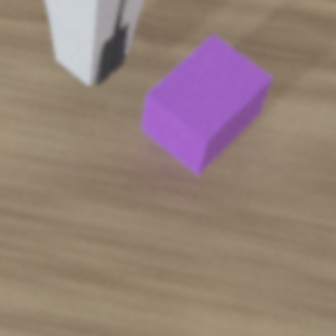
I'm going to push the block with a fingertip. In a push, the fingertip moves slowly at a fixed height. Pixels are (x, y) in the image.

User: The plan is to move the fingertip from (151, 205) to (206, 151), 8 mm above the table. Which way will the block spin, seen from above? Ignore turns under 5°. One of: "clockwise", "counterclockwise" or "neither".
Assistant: counterclockwise
